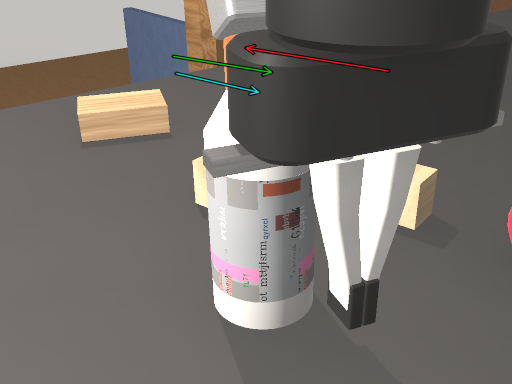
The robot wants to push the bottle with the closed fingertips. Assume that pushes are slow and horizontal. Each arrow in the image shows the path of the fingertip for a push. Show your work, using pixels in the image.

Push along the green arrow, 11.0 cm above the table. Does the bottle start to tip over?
Center of mass: [261, 200]
Path: [173, 56] to [271, 72]
The push is 11.0 cm up, and the edge of the base is 2.4 cm past the center of mass.
Tipping takes table friction over about 0.2, and most tables have more.
Answer: Yes.
